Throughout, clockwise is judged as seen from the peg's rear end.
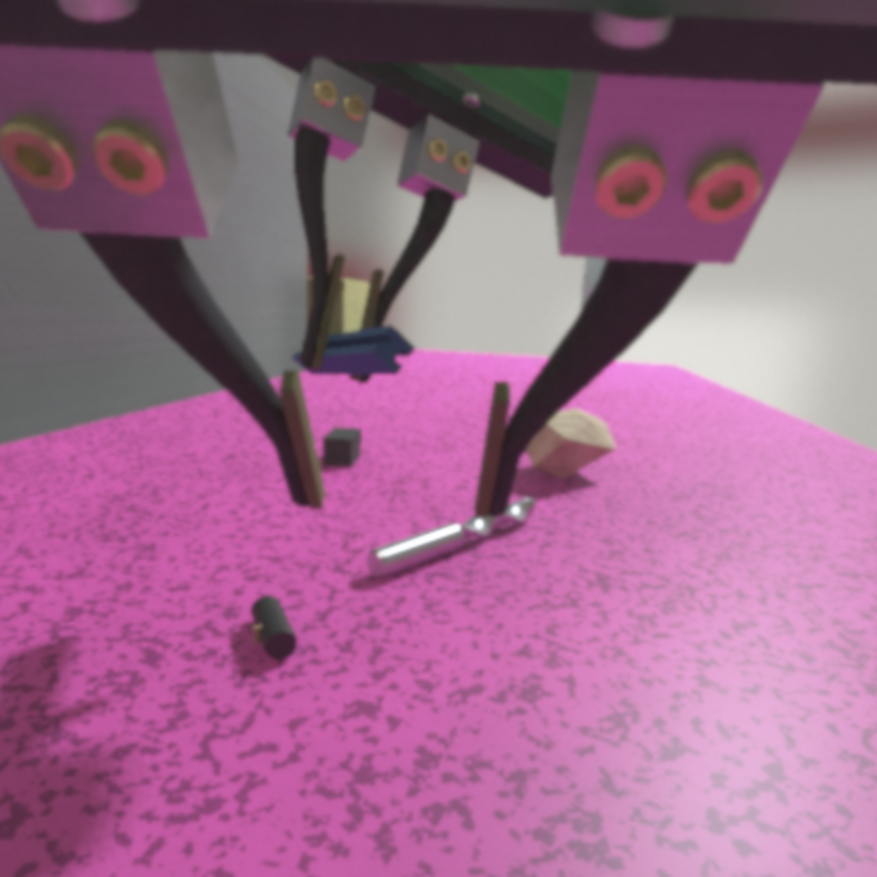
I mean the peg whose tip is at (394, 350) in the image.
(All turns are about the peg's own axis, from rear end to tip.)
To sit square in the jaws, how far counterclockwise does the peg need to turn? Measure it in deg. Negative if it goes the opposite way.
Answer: -24.6
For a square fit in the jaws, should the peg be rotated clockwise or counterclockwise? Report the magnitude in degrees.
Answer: Clockwise, 24.6 degrees
